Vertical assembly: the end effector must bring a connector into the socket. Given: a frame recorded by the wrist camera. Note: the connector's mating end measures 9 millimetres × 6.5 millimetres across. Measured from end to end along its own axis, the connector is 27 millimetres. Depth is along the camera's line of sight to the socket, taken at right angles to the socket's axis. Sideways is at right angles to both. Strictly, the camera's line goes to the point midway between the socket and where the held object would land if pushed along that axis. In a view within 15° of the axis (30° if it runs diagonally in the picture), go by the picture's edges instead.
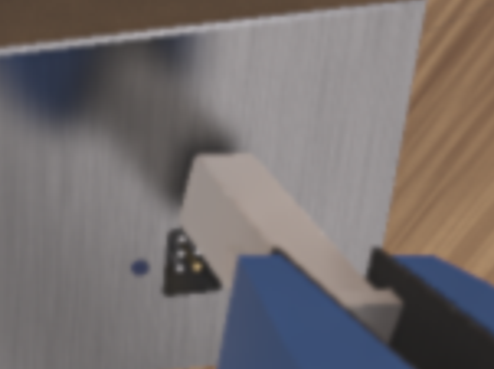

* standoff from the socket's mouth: 1.5 mm
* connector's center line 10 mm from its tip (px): [258, 242]
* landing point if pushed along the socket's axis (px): [208, 181]
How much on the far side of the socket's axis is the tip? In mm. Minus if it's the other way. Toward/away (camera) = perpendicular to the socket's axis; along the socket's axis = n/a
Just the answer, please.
-8.1
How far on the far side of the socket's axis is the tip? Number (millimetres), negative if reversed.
-8.1
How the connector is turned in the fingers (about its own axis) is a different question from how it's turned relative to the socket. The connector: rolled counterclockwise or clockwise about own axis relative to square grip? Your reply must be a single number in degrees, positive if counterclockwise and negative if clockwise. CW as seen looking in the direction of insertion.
0
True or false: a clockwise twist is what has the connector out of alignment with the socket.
True
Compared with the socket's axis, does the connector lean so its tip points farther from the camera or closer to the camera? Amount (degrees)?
closer, 2°
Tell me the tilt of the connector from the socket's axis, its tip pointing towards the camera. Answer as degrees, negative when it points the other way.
2
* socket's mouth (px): [195, 260]
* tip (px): [214, 188]
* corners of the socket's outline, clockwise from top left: [167, 229], [230, 222], [222, 291], [161, 297]
